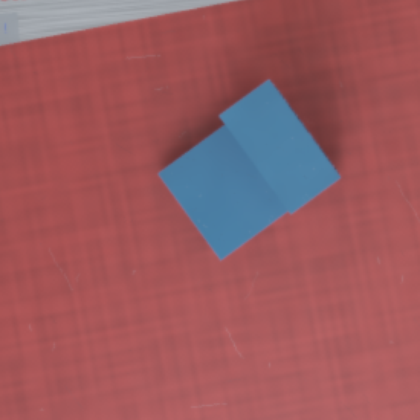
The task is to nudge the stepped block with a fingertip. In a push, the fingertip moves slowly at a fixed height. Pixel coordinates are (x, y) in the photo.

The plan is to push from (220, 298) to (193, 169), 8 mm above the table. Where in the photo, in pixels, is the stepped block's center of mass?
(269, 157)

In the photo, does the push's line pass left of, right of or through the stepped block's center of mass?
Left of it

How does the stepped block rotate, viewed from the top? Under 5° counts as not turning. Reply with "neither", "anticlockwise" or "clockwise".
clockwise
